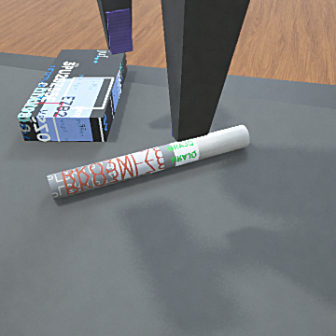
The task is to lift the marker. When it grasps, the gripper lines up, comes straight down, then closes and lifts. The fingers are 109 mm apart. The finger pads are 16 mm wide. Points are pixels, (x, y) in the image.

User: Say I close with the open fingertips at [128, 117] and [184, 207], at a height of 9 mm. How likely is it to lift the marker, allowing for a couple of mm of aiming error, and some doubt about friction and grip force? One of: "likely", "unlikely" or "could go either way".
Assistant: could go either way
